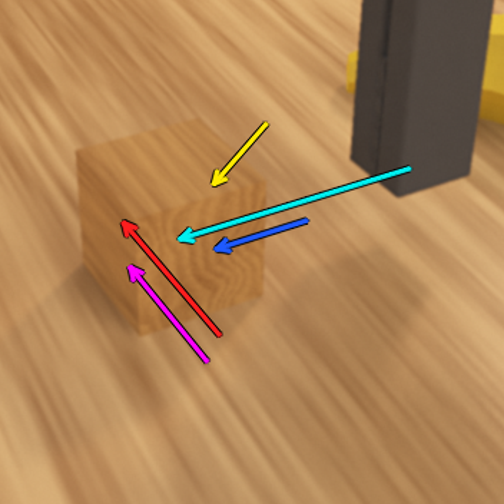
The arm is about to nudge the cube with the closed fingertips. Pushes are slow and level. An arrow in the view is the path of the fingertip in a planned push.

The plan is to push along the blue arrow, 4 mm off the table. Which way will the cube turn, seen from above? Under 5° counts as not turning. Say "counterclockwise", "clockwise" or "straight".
straight
